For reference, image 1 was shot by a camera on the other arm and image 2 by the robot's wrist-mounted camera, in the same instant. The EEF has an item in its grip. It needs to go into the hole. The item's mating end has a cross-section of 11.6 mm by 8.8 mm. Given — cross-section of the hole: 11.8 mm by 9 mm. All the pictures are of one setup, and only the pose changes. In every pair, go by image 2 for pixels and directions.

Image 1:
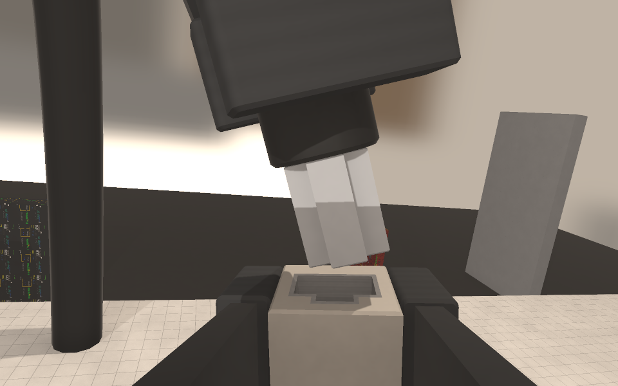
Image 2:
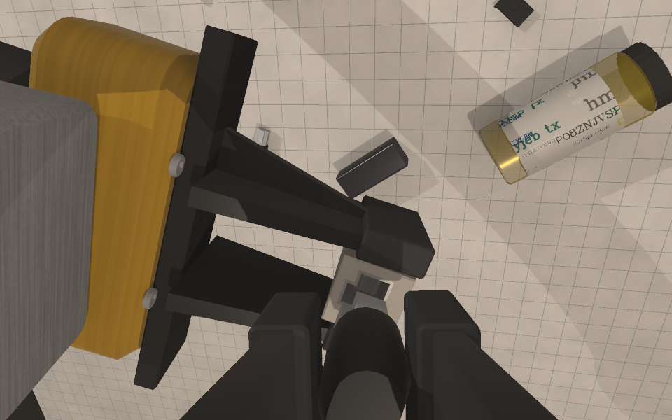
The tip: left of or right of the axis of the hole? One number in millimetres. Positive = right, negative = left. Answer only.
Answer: -0.5

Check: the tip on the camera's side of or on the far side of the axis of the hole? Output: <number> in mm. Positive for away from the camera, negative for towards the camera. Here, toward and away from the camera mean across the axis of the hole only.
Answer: 2.0

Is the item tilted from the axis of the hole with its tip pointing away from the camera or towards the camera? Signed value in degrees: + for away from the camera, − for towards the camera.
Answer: 12.7

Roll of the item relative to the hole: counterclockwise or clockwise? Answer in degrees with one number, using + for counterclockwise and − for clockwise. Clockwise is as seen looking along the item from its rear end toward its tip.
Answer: 0.0
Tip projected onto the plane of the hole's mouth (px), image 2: (363, 308)

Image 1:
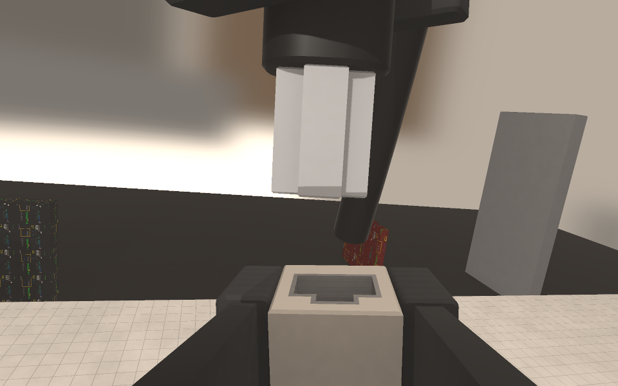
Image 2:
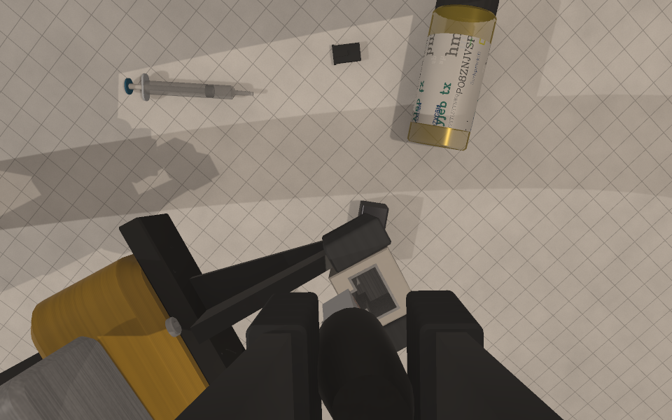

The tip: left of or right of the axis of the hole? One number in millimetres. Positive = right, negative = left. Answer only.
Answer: -6.4

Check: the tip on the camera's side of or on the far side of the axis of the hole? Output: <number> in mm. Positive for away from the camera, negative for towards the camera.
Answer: 0.5

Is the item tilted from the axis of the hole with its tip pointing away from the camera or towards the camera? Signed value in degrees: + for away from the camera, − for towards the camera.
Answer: -1.7

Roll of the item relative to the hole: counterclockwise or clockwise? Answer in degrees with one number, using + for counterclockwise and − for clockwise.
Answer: 2.9
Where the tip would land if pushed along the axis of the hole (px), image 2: (349, 297)
